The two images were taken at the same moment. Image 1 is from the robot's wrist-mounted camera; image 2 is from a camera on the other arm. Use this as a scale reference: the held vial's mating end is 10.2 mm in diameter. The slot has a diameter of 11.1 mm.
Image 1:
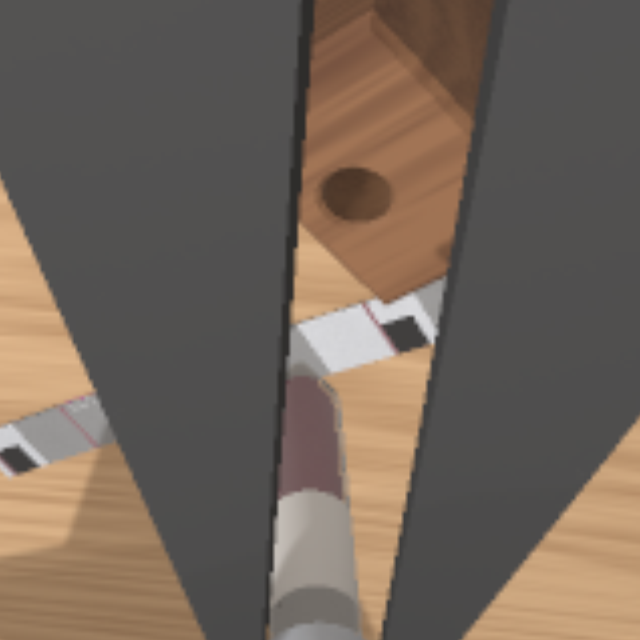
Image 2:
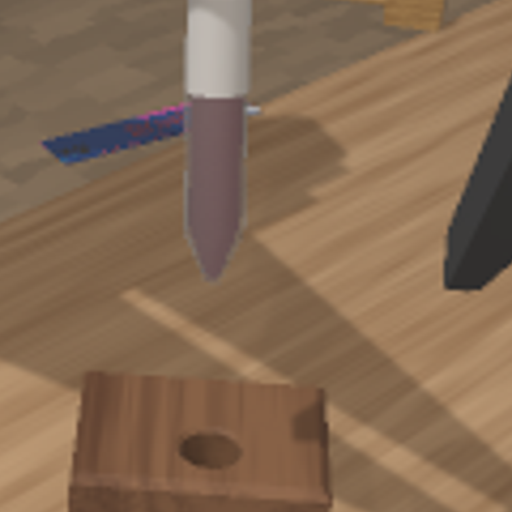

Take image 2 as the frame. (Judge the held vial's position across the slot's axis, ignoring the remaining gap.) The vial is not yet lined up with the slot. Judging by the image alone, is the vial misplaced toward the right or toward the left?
Toward the left

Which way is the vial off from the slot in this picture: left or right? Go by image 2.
left

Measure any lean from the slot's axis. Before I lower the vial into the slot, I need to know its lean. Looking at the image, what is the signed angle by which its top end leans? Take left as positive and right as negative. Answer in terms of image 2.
3°

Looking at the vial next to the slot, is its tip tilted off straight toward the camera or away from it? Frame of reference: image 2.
Its tip is tilted off toward the camera.

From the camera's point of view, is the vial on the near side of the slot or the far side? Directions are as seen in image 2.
The near side.
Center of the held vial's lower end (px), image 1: [299, 369]
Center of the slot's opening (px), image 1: [356, 198]
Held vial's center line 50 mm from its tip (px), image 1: [314, 621]
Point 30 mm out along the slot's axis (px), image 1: [338, 326]
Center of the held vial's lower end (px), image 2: [212, 281]
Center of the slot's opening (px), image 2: [210, 447]
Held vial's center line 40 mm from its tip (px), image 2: [218, 49]
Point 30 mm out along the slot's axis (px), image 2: [222, 310]
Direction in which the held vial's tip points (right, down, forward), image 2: [0.01, 0.94, 0.33]
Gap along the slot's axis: 38.4 mm
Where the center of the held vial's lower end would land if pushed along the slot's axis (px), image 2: [198, 459]
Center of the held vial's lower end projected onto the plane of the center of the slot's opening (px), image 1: [327, 201]

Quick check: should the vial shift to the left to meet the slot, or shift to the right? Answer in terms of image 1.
It should shift to the right.
